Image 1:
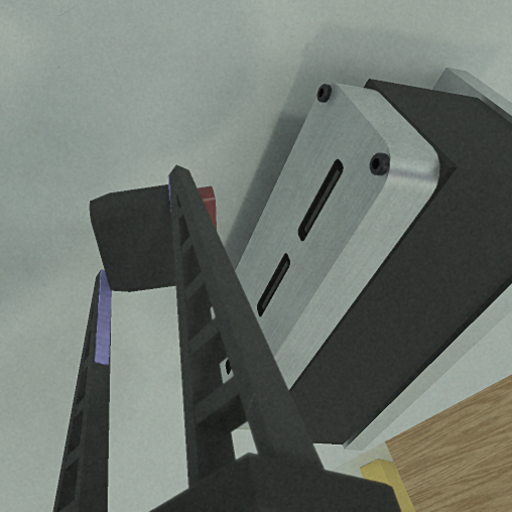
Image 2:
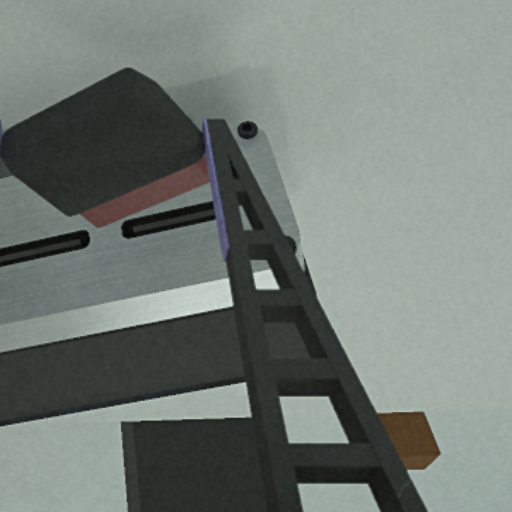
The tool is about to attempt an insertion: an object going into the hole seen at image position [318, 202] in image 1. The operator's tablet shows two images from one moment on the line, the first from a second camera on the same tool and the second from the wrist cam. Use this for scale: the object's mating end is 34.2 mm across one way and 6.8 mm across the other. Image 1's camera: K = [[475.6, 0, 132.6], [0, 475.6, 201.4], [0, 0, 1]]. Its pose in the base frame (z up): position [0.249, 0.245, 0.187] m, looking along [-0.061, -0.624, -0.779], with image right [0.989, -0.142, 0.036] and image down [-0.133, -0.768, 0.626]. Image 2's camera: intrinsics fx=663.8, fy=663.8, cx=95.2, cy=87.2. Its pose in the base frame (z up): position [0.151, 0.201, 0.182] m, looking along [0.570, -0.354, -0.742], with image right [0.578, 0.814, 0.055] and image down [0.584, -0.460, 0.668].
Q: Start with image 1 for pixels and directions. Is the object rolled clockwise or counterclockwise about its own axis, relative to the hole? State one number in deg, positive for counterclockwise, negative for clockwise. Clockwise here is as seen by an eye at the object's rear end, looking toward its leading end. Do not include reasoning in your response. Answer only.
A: -3

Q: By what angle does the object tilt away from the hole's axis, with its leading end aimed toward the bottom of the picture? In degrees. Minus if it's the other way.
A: -15

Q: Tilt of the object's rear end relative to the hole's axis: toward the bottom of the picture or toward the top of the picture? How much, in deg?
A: down, 15°

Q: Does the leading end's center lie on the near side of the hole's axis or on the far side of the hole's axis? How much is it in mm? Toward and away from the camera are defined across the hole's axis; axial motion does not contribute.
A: near side, 17.8 mm

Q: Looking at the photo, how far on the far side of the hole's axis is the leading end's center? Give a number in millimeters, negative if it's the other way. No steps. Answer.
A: -17.8

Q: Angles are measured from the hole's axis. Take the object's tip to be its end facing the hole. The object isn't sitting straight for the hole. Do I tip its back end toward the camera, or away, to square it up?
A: Toward

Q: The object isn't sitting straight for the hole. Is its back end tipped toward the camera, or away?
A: Away
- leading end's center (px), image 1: x=215, y=232
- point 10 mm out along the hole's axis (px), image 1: x=292, y=198
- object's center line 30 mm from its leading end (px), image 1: x=117, y=246
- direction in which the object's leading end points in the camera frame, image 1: [0.99, -0.14, -0.05]
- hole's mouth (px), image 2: x=175, y=218
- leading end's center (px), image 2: x=152, y=194
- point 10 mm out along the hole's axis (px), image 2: x=169, y=199
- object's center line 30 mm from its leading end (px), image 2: x=78, y=126
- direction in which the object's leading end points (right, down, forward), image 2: [0.58, 0.57, 0.58]
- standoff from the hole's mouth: 42.3 mm
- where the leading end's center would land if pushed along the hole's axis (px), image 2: x=186, y=284
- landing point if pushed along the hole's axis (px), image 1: x=343, y=247
